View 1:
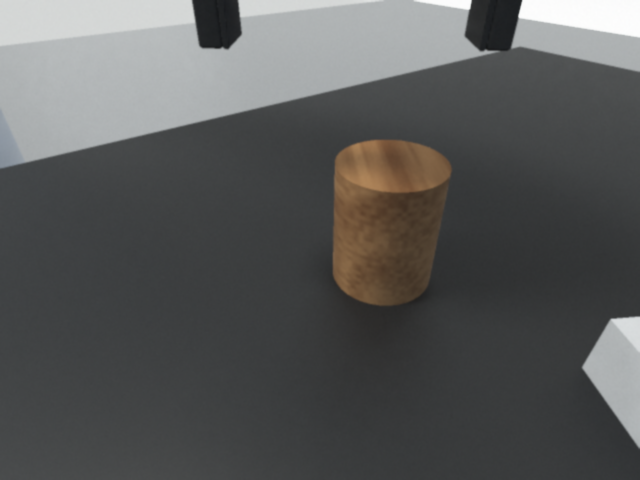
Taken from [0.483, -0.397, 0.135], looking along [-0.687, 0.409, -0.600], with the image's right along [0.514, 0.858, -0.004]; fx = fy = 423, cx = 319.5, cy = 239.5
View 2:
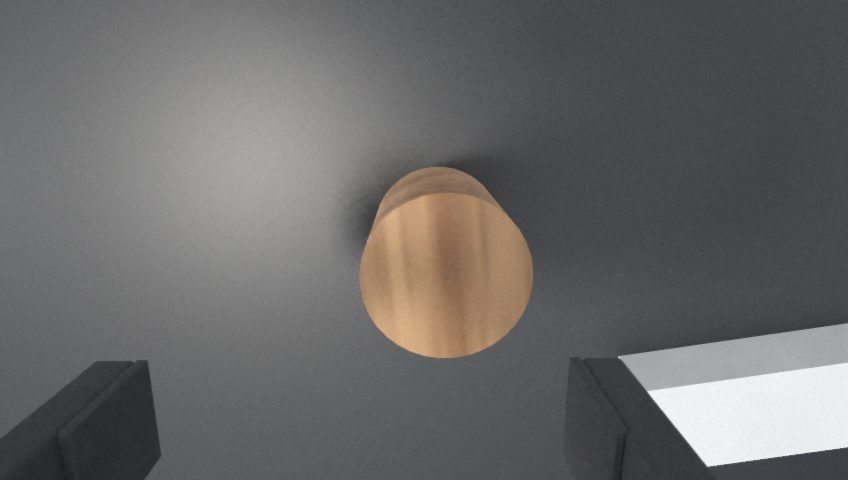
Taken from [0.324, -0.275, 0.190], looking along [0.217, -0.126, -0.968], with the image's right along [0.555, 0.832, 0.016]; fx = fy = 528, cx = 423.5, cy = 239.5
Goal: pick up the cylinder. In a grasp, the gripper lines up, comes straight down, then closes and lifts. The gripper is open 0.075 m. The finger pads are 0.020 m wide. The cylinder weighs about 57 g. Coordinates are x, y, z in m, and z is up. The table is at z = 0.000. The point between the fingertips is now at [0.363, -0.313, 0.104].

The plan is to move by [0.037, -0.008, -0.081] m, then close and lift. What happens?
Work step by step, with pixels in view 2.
Open fingertips: [319, 367] and [533, 365]
Their height above the table: 0.023 m
Way in: clear.
Between the pads: nothing. They close 0.011 m to the side of it.
Answer: The fingers miss it, and close on air.

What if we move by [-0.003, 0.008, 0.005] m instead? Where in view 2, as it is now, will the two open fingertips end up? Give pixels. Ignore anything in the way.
[167, 389] and [605, 386]
